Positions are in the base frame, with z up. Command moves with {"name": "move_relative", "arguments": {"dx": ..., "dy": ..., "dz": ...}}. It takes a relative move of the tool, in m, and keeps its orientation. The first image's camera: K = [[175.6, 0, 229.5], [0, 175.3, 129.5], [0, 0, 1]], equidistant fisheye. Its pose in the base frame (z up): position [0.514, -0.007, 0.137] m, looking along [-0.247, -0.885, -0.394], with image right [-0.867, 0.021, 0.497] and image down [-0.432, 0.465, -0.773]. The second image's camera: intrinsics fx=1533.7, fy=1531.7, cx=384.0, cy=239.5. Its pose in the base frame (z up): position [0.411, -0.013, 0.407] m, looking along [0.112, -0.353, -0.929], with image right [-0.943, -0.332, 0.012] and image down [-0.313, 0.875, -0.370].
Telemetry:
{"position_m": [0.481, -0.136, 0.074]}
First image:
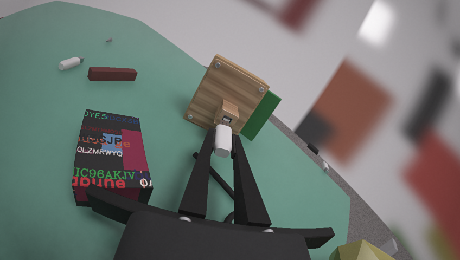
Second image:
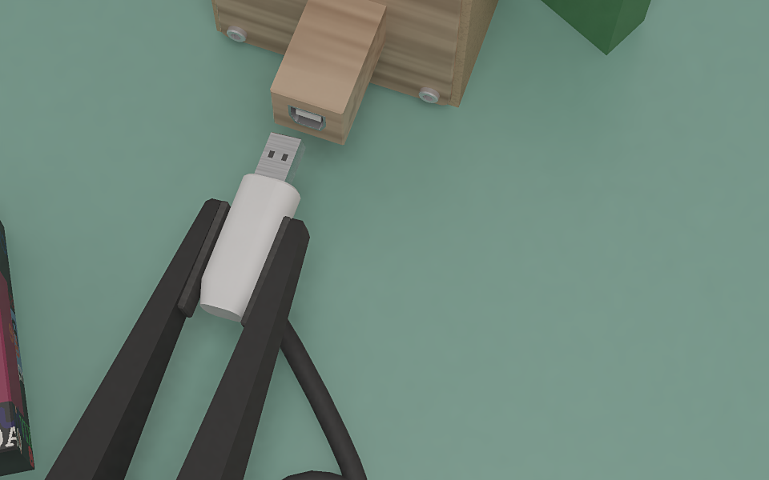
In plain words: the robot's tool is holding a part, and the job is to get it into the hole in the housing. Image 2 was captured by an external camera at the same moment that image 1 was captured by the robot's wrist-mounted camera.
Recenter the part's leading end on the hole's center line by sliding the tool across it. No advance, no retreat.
{"name": "move_relative", "arguments": {"dx": -0.002, "dy": 0.000, "dz": 0.002}}
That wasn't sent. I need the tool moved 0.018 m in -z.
{"name": "move_relative", "arguments": {"dx": 0.000, "dy": 0.000, "dz": -0.018}}
